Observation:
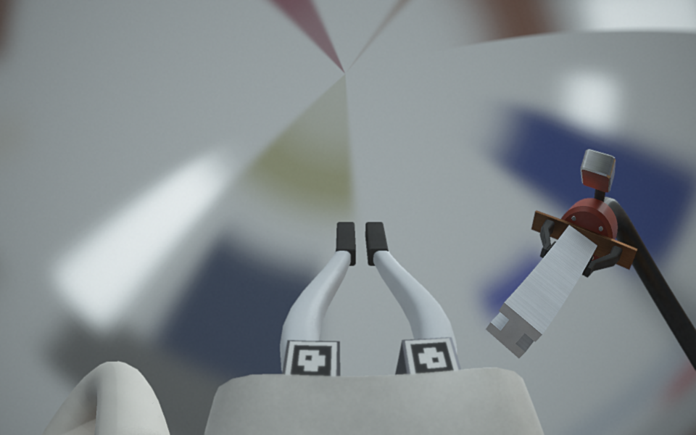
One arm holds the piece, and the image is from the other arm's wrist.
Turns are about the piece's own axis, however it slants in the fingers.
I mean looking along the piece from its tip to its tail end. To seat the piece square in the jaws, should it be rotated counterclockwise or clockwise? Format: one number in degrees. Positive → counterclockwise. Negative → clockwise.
15.7

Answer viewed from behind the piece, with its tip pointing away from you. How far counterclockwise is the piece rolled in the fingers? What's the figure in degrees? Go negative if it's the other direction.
15.7

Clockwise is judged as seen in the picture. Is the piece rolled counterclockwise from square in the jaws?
No
